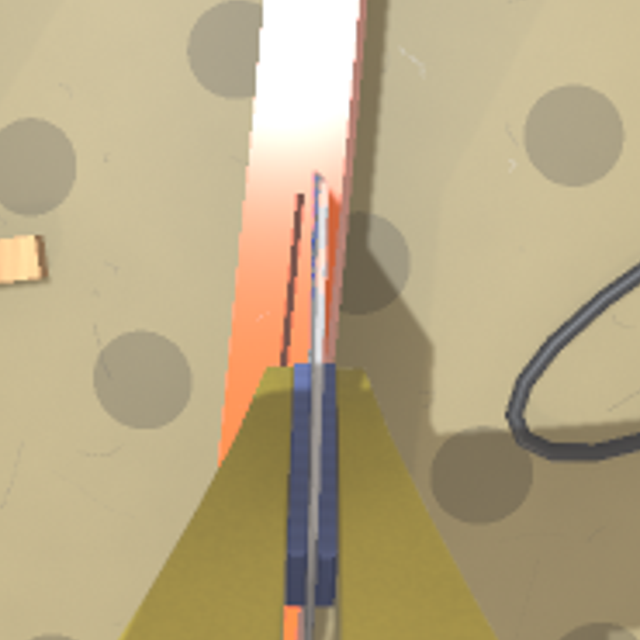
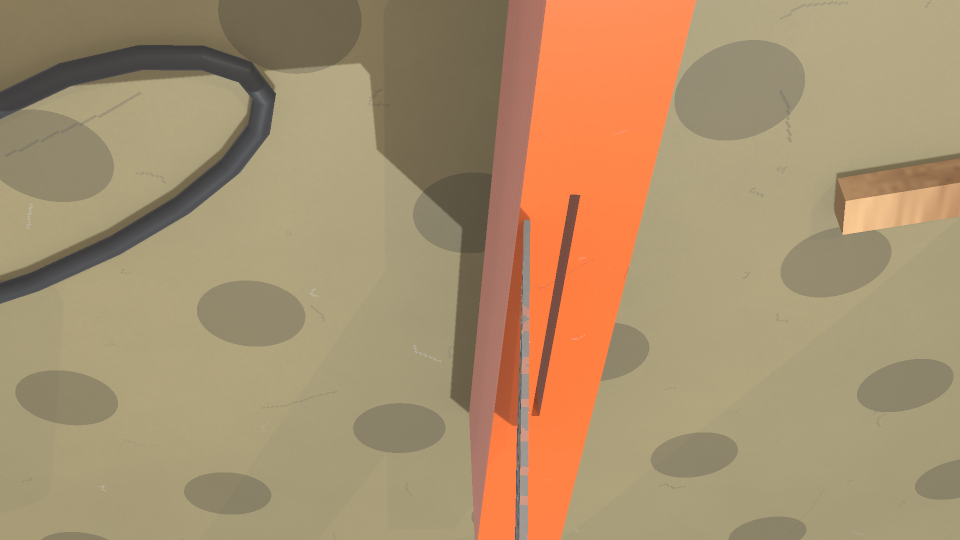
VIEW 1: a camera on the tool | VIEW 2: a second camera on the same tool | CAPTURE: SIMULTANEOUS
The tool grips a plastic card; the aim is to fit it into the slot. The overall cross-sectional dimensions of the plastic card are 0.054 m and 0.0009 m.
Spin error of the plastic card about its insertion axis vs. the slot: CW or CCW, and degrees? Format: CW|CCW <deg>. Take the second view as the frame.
CCW 4

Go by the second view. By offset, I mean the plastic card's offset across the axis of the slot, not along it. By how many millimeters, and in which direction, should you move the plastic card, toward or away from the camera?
3.6 mm toward the camera

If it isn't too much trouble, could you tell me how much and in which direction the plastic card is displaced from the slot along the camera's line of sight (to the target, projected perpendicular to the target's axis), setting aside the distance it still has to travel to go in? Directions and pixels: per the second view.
3.6 mm away from the camera

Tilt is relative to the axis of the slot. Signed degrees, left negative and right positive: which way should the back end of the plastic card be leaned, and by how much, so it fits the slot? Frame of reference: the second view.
+4°

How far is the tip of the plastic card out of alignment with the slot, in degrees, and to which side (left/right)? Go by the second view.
4 degrees, right

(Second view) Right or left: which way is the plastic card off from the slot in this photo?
It's off to the left.

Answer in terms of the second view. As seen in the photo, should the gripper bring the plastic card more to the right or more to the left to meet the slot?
It should bring it more to the right.
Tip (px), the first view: [312, 324]
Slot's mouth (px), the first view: [285, 345]
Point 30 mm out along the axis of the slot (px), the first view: [265, 365]
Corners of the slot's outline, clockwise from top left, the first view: [296, 198], [304, 199], [275, 487], [267, 486]
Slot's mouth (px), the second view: [552, 318]
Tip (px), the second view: [522, 345]
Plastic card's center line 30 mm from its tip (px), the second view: [520, 513]
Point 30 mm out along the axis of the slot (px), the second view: [572, 492]
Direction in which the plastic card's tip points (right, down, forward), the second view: [0.04, -0.72, 0.70]
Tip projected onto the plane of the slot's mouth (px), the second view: [521, 336]
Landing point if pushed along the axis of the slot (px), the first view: [312, 323]

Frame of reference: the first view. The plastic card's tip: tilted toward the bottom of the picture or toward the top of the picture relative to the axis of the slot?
Up

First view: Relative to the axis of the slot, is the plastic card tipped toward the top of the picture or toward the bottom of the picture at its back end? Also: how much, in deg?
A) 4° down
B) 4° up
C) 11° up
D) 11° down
A

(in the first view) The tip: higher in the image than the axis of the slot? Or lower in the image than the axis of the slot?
Higher

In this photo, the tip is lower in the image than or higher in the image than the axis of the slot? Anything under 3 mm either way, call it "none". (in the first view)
Higher
